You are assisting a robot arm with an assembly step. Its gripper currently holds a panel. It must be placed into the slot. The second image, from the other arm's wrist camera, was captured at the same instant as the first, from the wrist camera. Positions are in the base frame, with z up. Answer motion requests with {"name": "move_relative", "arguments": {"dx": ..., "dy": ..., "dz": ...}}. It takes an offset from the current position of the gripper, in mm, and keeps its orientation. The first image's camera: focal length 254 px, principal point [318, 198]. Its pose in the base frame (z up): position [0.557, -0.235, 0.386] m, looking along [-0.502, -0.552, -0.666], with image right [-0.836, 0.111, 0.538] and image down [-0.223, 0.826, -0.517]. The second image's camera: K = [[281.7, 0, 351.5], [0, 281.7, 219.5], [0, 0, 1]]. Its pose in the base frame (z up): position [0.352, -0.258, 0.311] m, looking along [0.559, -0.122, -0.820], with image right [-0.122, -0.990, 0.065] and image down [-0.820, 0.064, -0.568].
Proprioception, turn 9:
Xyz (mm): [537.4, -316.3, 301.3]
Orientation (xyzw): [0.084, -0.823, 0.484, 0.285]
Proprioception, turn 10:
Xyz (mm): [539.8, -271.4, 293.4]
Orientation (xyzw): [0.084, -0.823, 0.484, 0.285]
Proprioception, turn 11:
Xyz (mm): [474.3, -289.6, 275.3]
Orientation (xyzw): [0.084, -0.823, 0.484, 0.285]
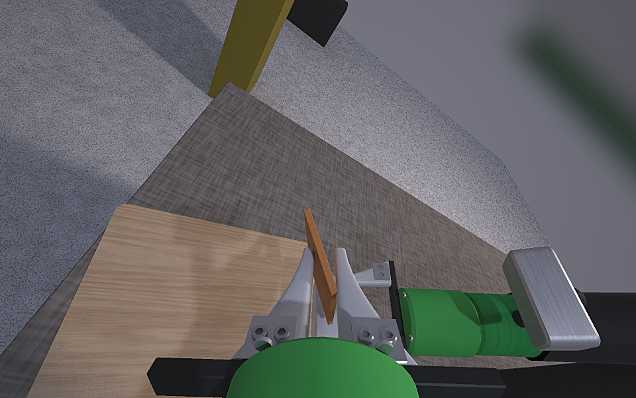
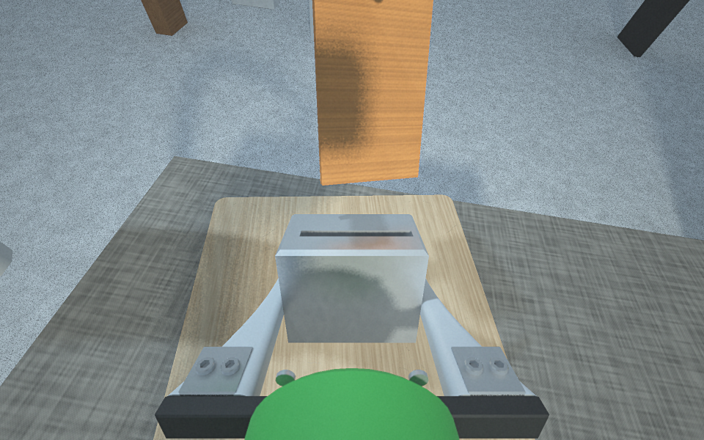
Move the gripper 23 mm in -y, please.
{"name": "move_relative", "arguments": {"dx": 0.0, "dy": -23.0, "dz": 0.0}}
